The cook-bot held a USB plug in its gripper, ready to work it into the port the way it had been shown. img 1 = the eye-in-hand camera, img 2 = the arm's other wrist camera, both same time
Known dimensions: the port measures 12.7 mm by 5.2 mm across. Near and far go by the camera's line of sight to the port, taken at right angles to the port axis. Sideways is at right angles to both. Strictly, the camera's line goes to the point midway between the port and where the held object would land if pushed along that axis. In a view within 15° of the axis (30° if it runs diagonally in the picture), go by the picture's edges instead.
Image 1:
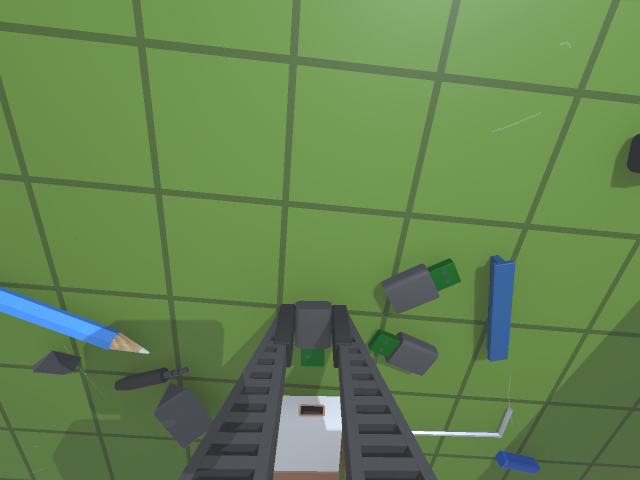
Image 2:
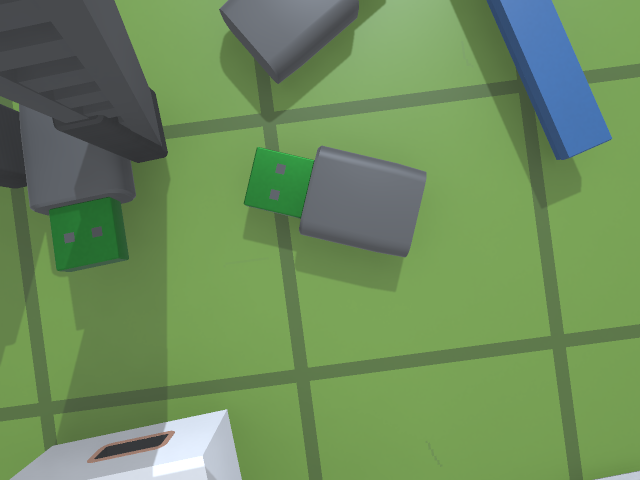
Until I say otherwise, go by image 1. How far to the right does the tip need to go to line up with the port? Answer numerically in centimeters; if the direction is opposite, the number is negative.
0.0

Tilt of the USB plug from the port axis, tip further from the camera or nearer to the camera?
Nearer
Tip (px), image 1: (312, 363)
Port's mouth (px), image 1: (311, 410)
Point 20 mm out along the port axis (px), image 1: (312, 384)
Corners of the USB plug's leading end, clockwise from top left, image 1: (301, 360), (324, 361), (324, 366), (300, 366)
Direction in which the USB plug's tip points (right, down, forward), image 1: [-0.02, 0.96, 0.27]
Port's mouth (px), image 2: (132, 446)
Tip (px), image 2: (93, 265)
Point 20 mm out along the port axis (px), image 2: (110, 343)
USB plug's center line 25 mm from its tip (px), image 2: (76, 141)
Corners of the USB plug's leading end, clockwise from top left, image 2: (55, 271), (119, 258), (130, 259), (70, 272)
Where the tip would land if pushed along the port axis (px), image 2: (131, 446)
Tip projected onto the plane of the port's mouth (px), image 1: (311, 410)
